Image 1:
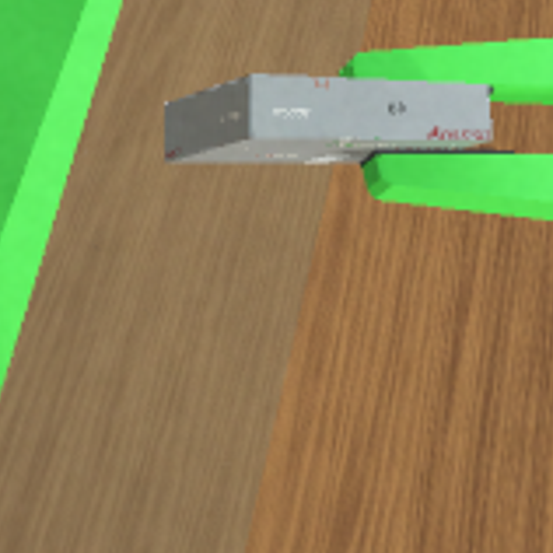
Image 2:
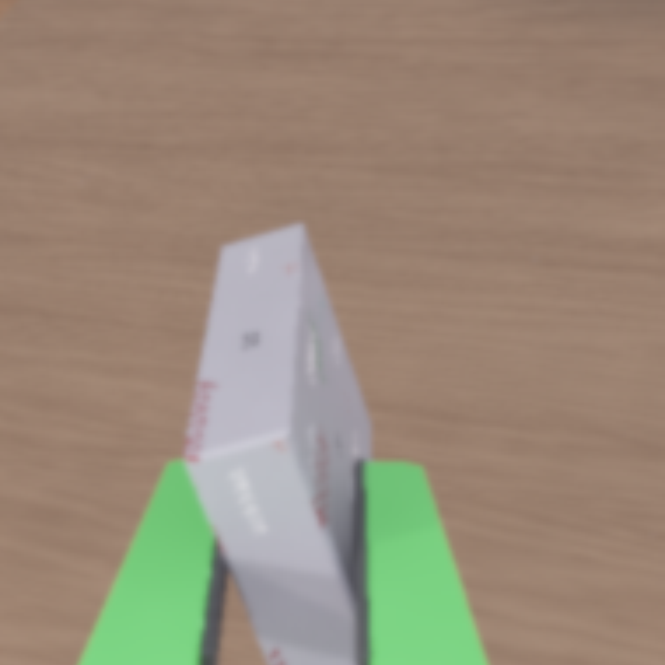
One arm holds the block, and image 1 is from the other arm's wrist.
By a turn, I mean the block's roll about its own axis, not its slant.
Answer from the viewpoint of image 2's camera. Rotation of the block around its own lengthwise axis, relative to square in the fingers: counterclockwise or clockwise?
counterclockwise
